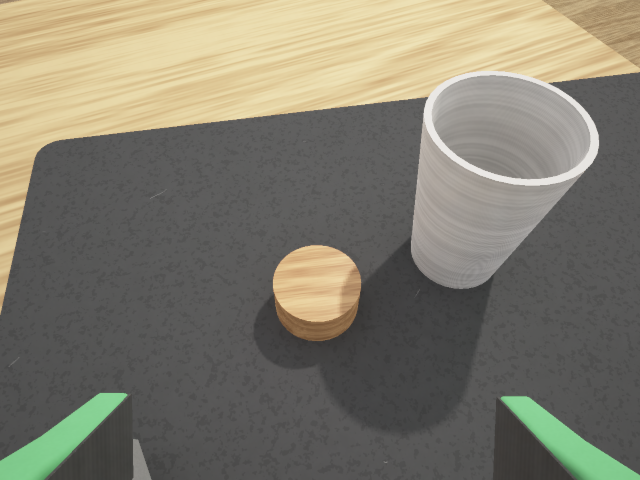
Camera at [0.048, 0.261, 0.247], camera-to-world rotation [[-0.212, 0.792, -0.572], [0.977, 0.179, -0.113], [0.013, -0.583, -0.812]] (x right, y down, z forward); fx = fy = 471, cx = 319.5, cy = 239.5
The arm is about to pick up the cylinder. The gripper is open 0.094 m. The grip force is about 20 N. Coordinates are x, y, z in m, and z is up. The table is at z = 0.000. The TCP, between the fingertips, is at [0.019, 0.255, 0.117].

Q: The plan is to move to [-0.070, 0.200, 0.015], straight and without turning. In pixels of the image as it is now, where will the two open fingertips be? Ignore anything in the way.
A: [168, 294] and [337, 296]

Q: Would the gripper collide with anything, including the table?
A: Yes.

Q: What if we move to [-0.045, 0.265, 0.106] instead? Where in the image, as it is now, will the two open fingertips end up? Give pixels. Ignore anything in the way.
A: [247, 264] and [511, 267]

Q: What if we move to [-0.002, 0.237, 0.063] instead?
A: [157, 403] and [402, 405]

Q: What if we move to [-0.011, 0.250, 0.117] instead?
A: [162, 327] and [478, 330]
